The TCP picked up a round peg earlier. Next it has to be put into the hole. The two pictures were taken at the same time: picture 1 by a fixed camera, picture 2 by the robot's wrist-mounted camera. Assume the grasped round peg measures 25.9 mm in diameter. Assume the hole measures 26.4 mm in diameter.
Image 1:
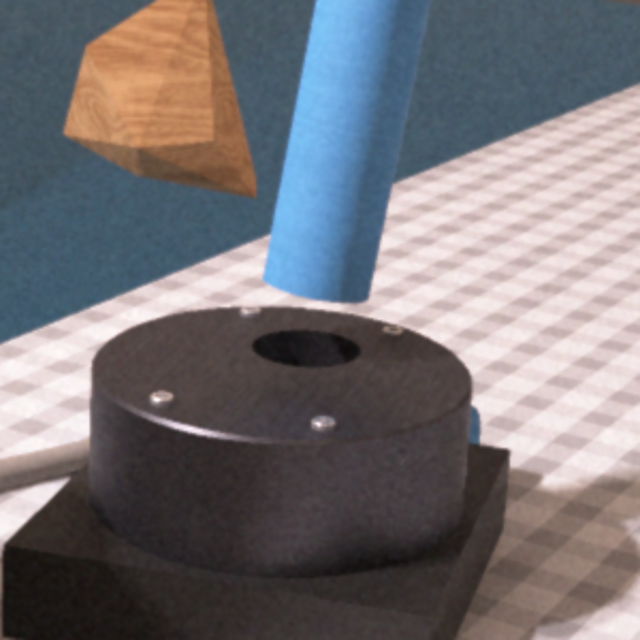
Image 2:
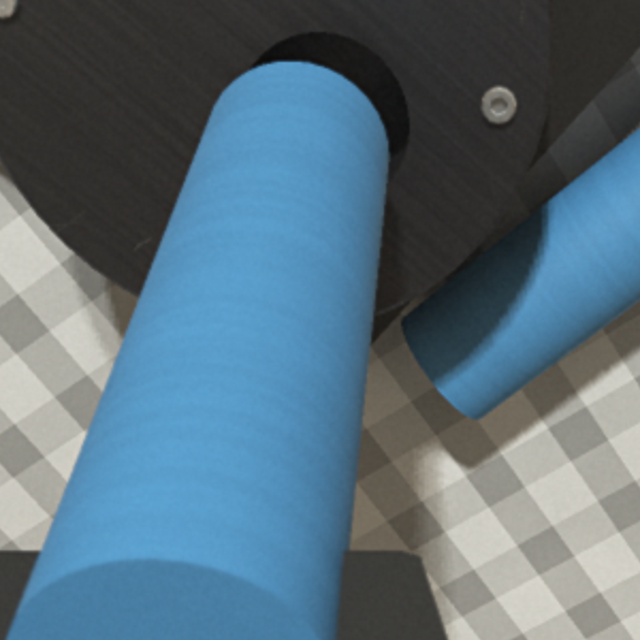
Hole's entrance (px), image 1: (306, 348)
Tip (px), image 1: (315, 287)
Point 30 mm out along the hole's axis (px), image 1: (313, 229)
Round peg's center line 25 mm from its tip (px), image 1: (336, 186)
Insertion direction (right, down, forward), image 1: [-0.08, 0.95, 0.30]
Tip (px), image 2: (297, 153)
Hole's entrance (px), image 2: (323, 124)
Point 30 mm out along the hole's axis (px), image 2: (297, 174)
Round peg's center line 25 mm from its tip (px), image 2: (278, 234)
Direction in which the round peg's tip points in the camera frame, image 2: [0.00, -0.64, 0.76]
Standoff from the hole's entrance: 15.9 mm
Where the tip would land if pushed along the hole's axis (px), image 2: (311, 128)
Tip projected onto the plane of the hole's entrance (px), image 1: (312, 350)

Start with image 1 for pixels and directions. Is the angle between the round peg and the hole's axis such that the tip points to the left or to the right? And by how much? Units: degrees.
Left, 8°

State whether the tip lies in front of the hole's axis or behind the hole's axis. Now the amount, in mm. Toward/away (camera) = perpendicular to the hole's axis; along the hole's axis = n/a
In front, 1.4 mm

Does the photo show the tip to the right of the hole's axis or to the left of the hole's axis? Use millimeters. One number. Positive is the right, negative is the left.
+1.4

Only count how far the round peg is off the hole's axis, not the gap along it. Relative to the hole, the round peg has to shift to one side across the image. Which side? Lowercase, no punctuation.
left

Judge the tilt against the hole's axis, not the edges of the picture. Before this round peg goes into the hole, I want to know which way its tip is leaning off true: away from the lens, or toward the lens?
Toward the lens
